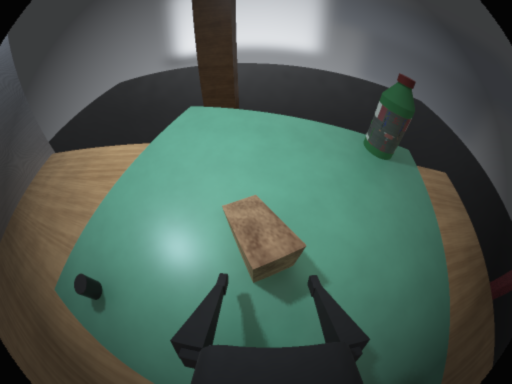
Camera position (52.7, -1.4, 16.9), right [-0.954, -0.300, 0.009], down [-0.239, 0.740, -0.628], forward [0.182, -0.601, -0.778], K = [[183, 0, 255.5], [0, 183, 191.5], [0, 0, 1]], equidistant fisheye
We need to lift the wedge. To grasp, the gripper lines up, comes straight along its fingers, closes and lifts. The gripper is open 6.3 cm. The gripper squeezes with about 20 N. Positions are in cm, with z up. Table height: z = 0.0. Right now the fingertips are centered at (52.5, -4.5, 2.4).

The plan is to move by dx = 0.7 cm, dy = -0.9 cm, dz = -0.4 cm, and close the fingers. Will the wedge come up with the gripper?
No
